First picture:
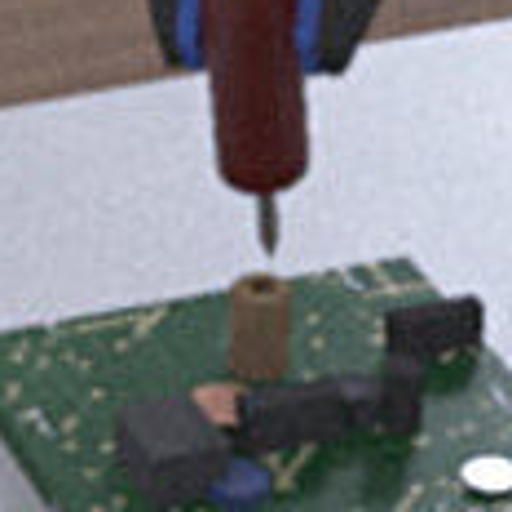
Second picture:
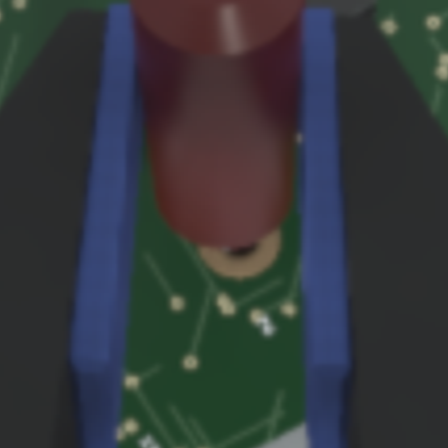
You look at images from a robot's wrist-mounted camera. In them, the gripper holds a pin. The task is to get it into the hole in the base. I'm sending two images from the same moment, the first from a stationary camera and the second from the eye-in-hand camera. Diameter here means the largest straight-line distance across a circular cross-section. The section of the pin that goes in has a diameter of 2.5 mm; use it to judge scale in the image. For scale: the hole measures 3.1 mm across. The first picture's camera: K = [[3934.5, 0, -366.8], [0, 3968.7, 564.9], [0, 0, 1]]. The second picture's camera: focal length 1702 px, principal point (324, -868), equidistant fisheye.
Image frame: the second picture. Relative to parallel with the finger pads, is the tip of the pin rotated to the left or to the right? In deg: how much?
0 degrees
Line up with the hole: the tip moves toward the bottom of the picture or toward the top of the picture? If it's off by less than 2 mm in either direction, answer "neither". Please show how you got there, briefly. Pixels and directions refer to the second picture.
Tip at (226, 250), hole at (238, 239)
Gap along the axis ≈ 2.7 mm
Pushed straight in, it lands at (227, 249)
Its miss has a component of 10.8 px toward the bottom of the picture
Scale that way ≈ 11.83 px/mm
Offset = 10.8 / 11.83 = 0.9 mm
So: neither
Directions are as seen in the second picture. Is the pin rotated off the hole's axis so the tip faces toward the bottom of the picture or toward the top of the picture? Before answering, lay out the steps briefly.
Tip at (226, 250)
30 mm back along its center line: (220, 105)
If it were straight, that would be at (205, 254)
The difference has a component of 150.5 px toward the top of the picture
At about 15.18 px/mm, that's 150.5 / 15.18 = 9.9 mm
Its rear end leans asin(9.9 / 30) = 19° that way, so its tip points toward the bottom of the picture
So: Down
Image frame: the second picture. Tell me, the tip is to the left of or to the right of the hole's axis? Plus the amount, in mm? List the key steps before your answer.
Tip at (226, 250), hole at (238, 239)
Gap along the axis ≈ 2.7 mm
Pushed straight in, it lands at (227, 249)
Its miss has a component of 10.7 px to the left
Scale that way ≈ 12.7 px/mm
Offset = 10.7 / 12.7 = 0.8 mm
So: Left, 0.8 mm
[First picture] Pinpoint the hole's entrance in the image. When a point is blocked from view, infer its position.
(260, 284)
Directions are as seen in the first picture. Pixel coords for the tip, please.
(270, 258)
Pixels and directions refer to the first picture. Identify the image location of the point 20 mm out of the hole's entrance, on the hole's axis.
(265, 113)
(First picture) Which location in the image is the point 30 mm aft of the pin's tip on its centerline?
(254, 54)
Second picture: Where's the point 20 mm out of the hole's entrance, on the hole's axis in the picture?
(228, 240)
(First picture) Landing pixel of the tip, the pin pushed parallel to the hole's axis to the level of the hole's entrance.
(270, 281)
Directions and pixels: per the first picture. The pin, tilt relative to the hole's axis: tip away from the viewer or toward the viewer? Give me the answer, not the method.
Away
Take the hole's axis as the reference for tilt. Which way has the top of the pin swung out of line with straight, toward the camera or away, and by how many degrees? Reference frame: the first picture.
Toward the camera, 19°
